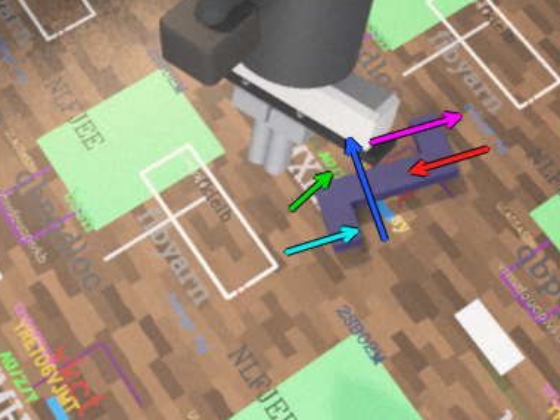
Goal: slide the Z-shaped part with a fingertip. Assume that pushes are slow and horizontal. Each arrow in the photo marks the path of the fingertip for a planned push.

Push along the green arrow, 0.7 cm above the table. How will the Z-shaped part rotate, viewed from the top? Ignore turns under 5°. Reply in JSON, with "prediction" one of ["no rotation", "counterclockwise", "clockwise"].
{"prediction": "clockwise"}
